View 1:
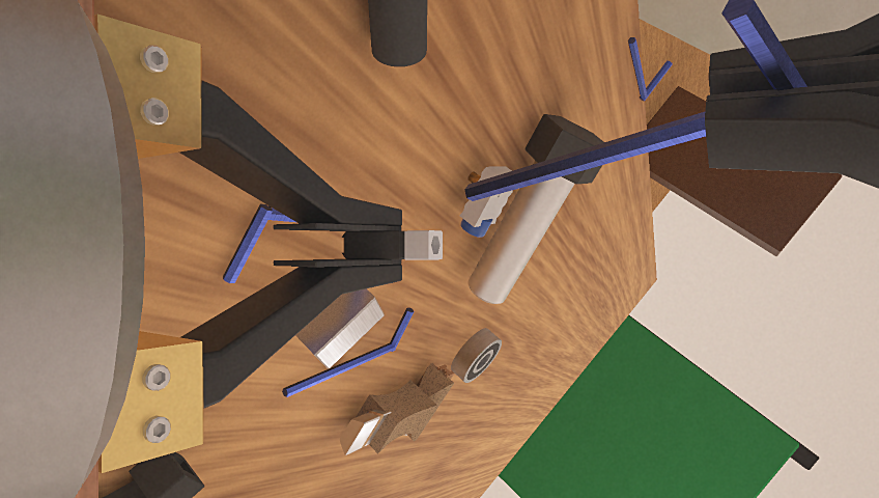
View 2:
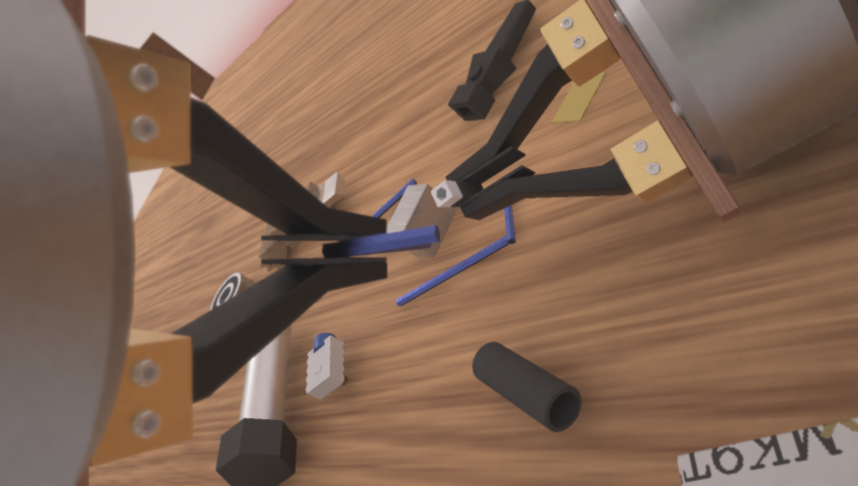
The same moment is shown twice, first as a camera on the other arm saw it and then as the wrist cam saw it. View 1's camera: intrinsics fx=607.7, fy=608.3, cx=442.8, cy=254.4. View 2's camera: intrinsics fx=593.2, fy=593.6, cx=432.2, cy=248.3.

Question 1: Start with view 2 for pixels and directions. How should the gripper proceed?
Tilt the gripped part's back end 21° farther from the camera, pivoting on its tip. Twist it 21° counterclockwise, as seen from its back end. Move the gripped part 17.1 mm up in the image and 4.2 mm closer to the camera. Then push it straight in.

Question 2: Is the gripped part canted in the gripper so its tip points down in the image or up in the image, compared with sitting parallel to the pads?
Up
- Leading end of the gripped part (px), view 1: (469, 193)
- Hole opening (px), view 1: (435, 245)
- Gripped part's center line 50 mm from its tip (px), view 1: (663, 136)
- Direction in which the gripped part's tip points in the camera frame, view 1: [-0.71, 0.15, 0.69]
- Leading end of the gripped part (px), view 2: (426, 243)
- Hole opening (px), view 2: (441, 193)
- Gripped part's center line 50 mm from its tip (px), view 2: (371, 247)
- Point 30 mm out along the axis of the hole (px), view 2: (382, 191)
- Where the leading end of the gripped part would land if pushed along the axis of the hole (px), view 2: (432, 242)
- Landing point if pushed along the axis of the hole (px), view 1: (456, 193)
